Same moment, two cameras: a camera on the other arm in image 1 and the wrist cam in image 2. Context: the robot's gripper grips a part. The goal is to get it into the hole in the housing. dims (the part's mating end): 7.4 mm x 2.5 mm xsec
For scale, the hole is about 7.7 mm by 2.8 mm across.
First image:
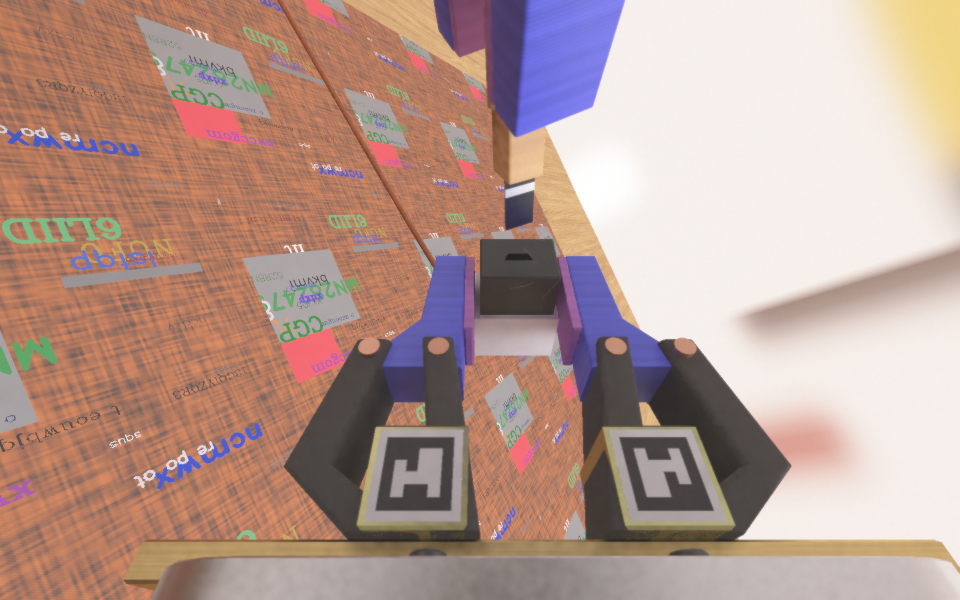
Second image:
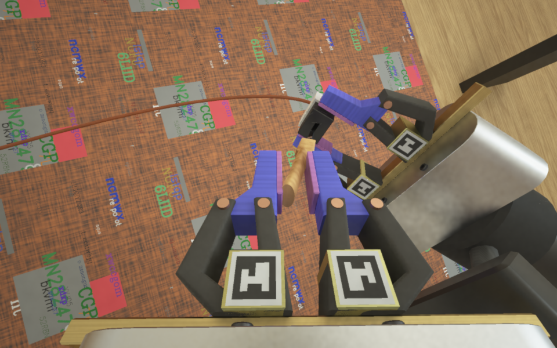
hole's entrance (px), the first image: (518, 257)
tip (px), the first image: (516, 223)
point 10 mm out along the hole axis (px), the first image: (521, 226)
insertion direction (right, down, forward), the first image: [0.00, 0.67, 0.74]
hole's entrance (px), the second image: (315, 127)
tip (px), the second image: (311, 135)
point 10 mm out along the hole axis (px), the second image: (313, 133)
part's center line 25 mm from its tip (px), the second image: (303, 155)
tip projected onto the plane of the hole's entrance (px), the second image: (313, 128)
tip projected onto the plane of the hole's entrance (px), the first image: (514, 256)

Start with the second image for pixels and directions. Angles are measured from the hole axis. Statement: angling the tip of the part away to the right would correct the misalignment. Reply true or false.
false

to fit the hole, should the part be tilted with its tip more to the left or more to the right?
left

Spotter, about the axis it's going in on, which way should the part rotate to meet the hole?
Clockwise

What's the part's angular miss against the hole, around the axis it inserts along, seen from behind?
24 degrees counterclockwise

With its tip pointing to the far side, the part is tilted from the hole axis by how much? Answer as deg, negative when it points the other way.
-2

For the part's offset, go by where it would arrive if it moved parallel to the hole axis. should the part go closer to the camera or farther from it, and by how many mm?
closer to the camera, 1.0 mm

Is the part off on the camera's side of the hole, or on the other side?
the other side
